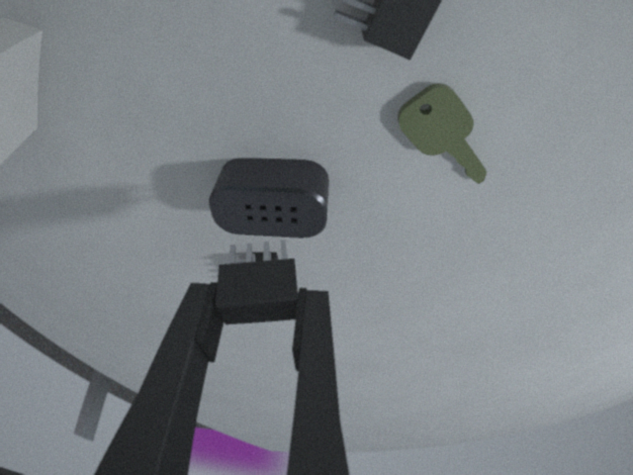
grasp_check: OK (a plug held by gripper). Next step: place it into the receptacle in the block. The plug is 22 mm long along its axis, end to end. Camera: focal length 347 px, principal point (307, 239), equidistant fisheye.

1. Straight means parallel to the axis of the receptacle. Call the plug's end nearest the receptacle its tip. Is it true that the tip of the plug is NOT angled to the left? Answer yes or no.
no

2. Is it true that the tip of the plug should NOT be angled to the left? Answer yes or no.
yes

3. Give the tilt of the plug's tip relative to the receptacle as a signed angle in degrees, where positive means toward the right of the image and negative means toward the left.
-9.6°

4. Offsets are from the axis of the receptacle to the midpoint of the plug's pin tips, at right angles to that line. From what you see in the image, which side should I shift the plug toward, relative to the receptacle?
The right
